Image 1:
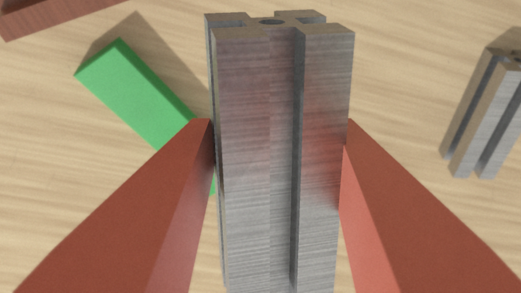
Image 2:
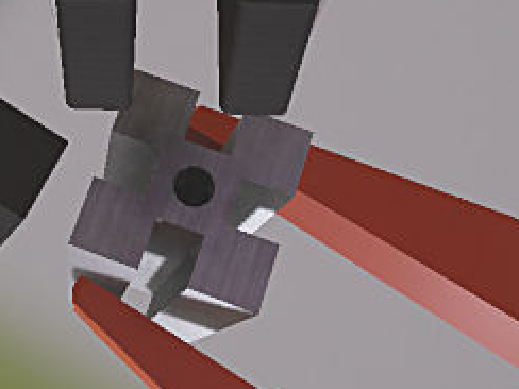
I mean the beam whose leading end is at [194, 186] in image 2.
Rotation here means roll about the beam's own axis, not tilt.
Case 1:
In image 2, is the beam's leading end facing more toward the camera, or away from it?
toward
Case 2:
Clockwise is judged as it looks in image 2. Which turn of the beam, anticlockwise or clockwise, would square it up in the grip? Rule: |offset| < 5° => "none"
clockwise
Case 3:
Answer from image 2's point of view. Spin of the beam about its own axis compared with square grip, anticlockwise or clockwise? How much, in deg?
anticlockwise, 13°
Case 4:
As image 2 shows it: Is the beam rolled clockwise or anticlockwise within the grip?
anticlockwise
